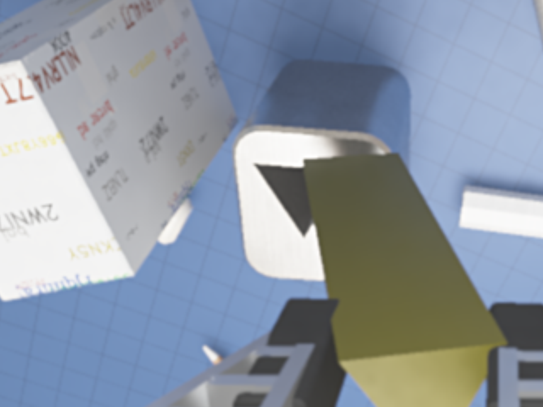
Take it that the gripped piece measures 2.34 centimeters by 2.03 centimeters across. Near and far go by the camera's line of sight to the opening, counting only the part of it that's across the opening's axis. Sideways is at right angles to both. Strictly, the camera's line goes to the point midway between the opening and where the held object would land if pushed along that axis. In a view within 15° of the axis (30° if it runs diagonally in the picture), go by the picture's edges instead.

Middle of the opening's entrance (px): (301, 191)
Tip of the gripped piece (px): (352, 182)
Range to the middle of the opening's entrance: 23.1 cm
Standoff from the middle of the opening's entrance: 10.9 mm
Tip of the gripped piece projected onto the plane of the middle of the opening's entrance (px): (358, 165)
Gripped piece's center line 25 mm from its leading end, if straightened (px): (338, 228)
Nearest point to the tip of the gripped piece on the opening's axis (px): (293, 209)

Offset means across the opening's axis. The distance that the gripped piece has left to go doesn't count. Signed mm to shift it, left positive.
11.1 mm

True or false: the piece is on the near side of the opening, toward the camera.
True

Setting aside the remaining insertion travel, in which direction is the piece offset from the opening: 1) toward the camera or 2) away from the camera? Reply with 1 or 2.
1

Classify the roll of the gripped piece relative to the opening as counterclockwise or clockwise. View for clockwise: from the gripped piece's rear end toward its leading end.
Counterclockwise

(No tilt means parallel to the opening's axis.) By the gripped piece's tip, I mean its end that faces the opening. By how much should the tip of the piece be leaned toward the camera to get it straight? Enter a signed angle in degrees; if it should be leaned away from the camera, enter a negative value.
12°
